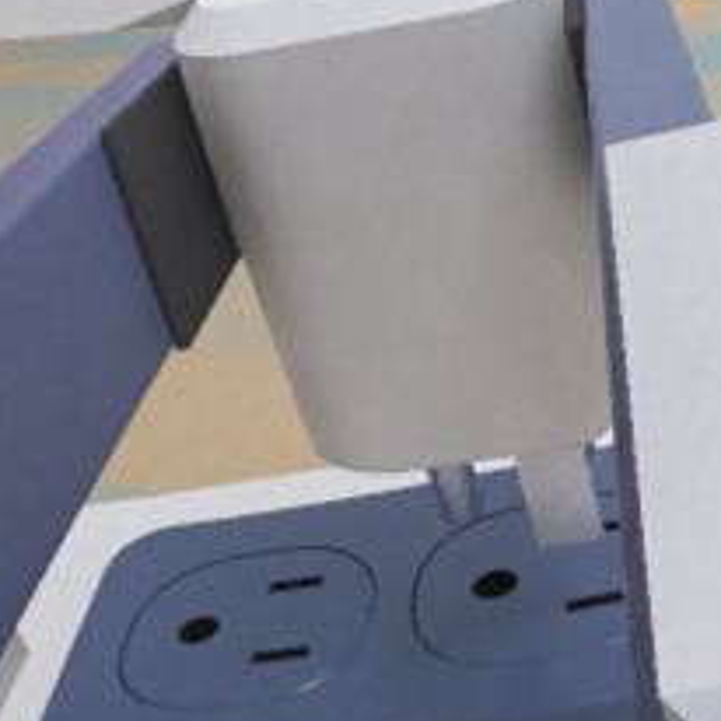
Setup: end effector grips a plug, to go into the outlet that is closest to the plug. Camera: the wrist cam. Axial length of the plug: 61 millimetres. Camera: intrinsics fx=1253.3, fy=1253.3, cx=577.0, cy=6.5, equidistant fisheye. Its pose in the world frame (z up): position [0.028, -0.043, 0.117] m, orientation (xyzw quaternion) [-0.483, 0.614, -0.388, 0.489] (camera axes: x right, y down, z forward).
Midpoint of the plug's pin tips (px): [520, 505]
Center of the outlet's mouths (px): [547, 573]
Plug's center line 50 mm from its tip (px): [400, 60]
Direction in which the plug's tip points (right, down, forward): [0.18, 0.92, 0.34]

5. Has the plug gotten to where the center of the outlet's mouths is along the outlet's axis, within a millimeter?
No
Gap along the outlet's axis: 11.5 mm
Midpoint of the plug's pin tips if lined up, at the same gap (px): [521, 491]
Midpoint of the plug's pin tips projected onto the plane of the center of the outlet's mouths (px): [547, 588]

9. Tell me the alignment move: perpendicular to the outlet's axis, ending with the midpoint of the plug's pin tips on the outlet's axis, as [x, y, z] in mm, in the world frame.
[2.6, -0.1, 0.0]

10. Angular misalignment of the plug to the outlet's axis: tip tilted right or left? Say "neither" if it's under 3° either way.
neither

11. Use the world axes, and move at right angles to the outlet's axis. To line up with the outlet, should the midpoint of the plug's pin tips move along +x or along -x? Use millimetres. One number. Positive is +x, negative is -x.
2.6

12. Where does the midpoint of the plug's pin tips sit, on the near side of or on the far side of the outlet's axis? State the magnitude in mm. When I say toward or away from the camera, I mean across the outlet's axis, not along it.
Near side, 2.6 mm

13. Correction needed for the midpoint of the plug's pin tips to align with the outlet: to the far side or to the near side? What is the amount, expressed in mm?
Far side, 2.6 mm

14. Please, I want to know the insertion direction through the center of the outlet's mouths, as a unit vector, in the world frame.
[0.00, 0.00, -1.00]

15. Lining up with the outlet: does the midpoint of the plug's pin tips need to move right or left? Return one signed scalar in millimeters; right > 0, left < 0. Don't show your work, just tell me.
0.5

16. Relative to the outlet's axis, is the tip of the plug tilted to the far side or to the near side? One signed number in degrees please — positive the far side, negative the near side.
7
